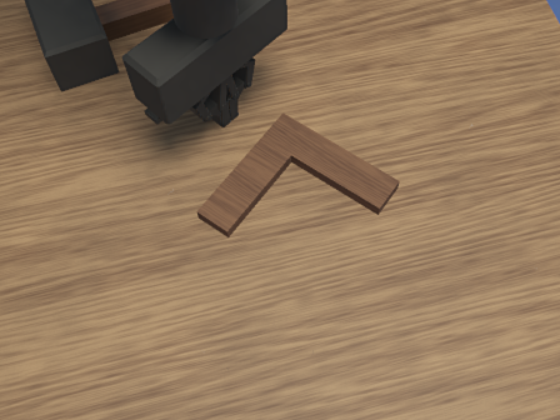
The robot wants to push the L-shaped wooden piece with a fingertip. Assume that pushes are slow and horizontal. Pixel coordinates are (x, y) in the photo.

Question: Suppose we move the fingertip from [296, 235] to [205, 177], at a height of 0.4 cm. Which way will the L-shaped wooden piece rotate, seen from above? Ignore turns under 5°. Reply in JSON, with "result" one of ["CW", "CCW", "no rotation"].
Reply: {"result": "CW"}
